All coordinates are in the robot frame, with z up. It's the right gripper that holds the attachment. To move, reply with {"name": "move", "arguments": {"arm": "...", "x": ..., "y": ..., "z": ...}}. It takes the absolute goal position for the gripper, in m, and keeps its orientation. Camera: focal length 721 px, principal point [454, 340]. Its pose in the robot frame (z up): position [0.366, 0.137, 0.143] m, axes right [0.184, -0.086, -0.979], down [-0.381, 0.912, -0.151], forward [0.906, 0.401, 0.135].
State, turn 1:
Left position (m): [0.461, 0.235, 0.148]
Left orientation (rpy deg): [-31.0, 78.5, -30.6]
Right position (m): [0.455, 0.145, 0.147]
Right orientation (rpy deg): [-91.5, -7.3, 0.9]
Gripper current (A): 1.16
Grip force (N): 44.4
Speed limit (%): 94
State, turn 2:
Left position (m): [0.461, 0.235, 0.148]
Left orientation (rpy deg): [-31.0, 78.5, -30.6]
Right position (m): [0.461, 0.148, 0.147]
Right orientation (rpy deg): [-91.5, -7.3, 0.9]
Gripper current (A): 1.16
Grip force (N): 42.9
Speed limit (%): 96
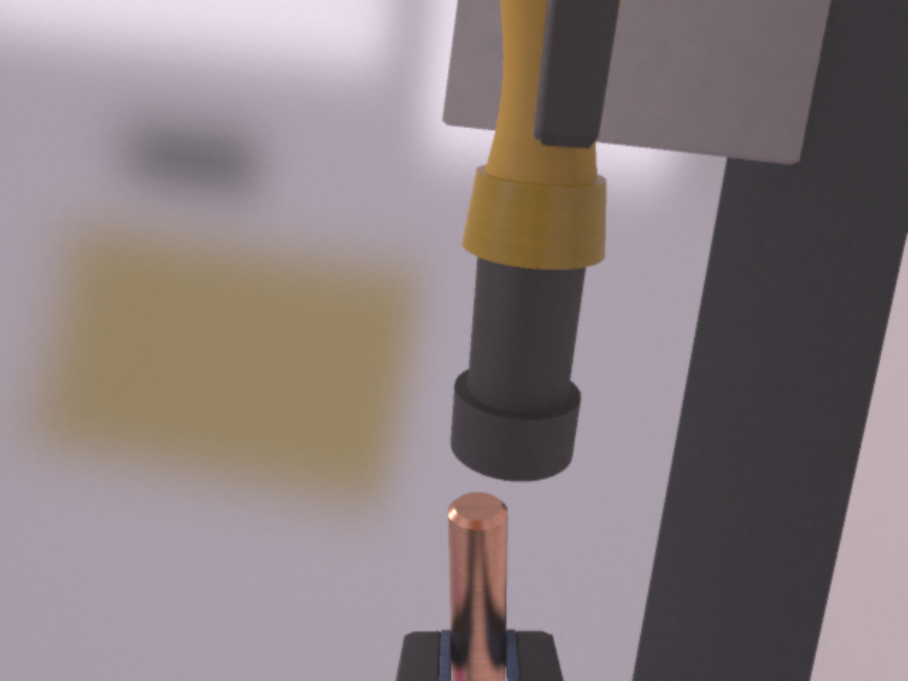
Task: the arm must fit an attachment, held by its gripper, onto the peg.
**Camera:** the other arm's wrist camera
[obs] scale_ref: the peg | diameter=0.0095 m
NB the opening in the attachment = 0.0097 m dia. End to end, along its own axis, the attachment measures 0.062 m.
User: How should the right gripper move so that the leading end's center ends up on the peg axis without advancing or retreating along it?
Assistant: {"name": "move", "arguments": {"arm": "right", "x": 0.460, "y": 0.149, "z": 0.152}}

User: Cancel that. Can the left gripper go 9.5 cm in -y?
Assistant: {"name": "move", "arguments": {"arm": "left", "x": 0.461, "y": 0.140, "z": 0.148}}
